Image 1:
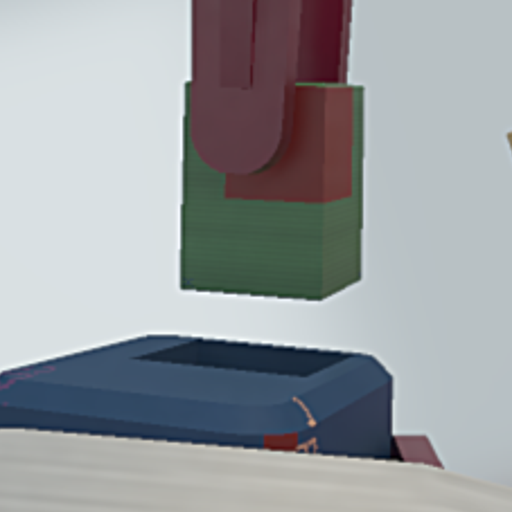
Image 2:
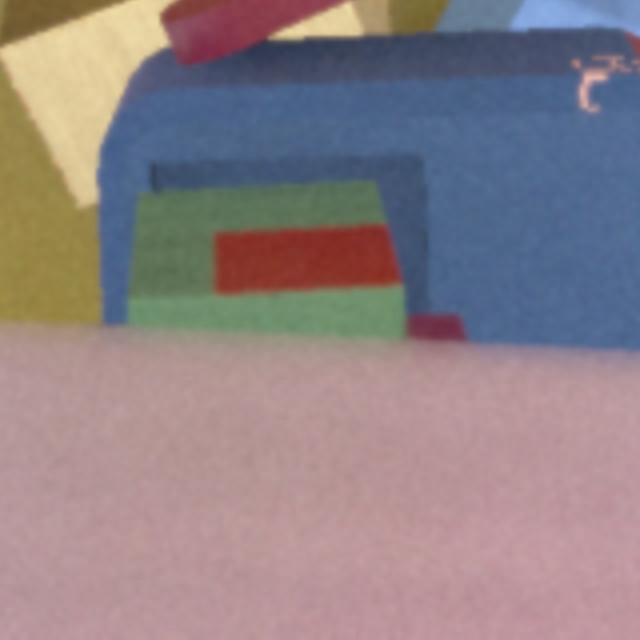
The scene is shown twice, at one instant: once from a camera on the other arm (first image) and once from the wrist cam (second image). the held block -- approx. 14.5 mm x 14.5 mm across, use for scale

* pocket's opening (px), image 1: [247, 356]
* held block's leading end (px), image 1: [273, 285]
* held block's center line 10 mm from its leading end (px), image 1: [275, 186]
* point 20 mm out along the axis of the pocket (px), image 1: [256, 154]
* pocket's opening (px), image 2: [292, 296]
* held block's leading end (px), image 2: [262, 304]
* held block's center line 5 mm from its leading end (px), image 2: [264, 332]
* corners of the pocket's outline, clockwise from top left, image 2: [150, 162], [423, 153], [435, 430], [161, 438]
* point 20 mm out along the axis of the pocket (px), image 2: [281, 415]
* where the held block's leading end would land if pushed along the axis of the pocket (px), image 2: [266, 268]
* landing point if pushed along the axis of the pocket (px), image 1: [270, 356]
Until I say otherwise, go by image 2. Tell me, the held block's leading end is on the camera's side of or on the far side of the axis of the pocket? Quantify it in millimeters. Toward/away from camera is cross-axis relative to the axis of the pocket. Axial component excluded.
camera's side, 1.6 mm
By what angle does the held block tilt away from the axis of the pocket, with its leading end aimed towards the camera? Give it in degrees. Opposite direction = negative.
0
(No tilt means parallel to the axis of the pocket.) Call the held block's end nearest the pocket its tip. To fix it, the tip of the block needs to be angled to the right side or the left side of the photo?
It needs to be angled to the right side.
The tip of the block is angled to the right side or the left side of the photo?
It is angled to the left side.
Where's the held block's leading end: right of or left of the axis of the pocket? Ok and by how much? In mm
left, 1.8 mm
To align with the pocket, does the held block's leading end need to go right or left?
right
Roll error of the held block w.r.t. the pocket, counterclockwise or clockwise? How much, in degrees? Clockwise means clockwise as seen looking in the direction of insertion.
0°
